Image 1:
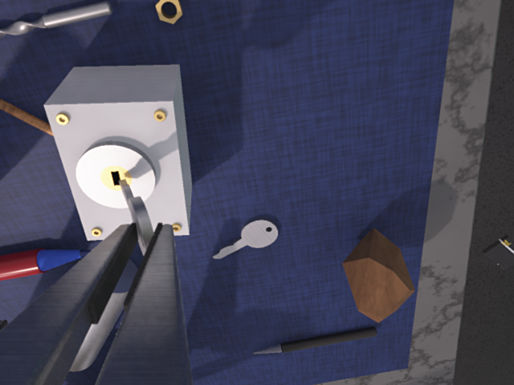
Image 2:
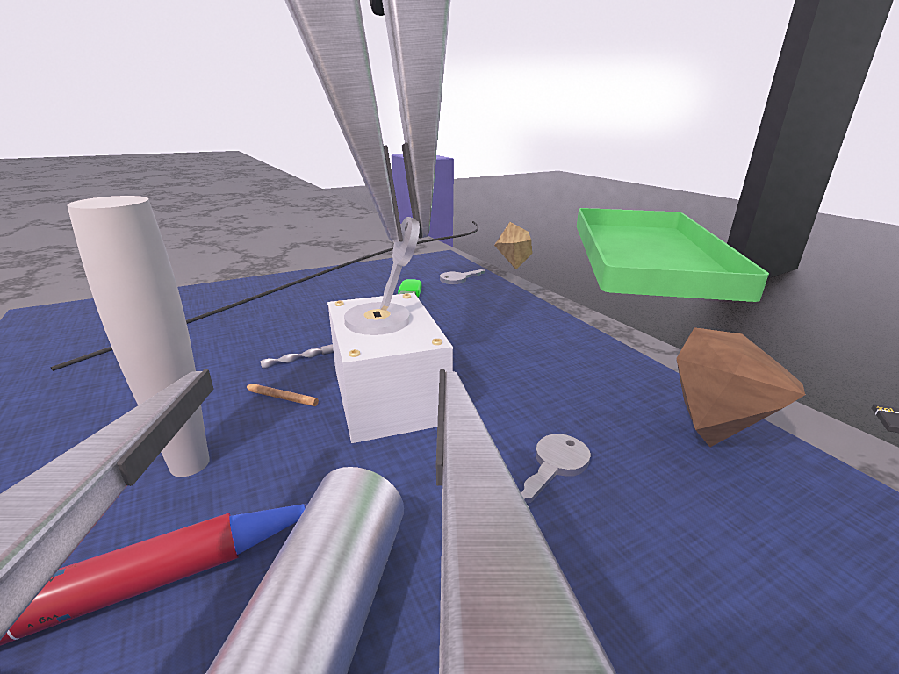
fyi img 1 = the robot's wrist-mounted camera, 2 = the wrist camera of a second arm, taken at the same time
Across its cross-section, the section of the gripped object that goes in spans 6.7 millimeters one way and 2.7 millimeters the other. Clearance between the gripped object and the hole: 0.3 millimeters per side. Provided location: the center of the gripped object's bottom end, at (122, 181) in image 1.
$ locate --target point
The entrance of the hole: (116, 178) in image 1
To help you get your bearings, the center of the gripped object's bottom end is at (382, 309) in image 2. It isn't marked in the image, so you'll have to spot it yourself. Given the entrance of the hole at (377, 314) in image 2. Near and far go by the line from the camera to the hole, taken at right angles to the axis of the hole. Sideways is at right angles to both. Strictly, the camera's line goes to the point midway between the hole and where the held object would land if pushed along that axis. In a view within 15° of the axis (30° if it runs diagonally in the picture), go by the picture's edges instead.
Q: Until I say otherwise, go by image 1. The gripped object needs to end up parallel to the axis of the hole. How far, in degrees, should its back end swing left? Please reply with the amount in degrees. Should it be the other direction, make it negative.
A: +18
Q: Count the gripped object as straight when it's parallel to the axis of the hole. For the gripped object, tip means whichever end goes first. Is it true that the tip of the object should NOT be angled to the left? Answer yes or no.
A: yes
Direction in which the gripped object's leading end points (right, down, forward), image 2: [-0.34, 0.90, 0.27]
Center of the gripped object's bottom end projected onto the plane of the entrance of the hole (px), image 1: (123, 178)
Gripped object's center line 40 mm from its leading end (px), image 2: (409, 229)
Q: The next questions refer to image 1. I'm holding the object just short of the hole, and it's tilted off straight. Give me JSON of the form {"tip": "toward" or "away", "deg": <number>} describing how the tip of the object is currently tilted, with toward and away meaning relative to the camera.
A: {"tip": "away", "deg": 11}
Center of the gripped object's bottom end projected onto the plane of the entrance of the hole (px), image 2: (383, 313)
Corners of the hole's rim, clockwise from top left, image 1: (110, 171), (118, 170), (122, 185), (113, 185)
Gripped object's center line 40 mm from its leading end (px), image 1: (147, 238)
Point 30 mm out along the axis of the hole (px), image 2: (373, 253)
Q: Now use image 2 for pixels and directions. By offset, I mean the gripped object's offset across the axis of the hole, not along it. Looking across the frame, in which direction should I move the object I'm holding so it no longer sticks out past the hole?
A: To the left.
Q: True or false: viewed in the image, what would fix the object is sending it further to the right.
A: False
